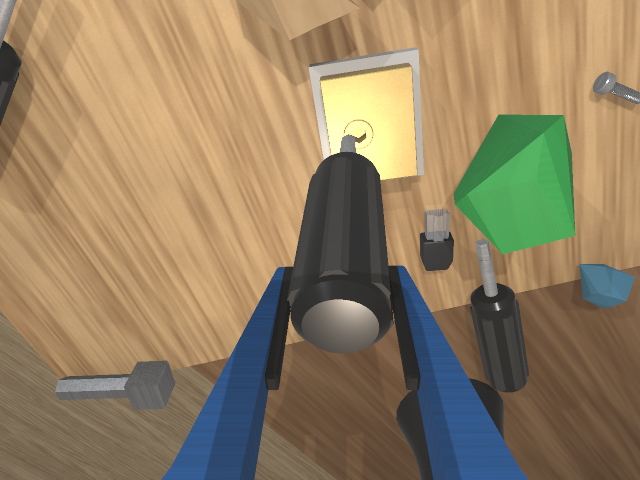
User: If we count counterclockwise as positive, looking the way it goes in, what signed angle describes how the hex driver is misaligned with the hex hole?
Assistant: -7°

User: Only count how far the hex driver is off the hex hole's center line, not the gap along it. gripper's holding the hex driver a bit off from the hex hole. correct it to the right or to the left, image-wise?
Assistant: to the right

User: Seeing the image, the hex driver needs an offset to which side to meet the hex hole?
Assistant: The right

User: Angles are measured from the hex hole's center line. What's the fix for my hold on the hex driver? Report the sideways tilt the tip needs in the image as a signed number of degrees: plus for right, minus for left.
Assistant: -3°

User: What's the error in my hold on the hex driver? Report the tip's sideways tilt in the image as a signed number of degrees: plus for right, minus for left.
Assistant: 3°

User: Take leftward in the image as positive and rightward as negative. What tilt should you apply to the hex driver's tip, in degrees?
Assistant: 3°

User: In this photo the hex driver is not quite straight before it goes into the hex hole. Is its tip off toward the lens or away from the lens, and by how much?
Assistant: Toward the lens, 5°

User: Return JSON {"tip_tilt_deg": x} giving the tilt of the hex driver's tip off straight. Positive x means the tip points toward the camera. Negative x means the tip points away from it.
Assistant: {"tip_tilt_deg": 5}
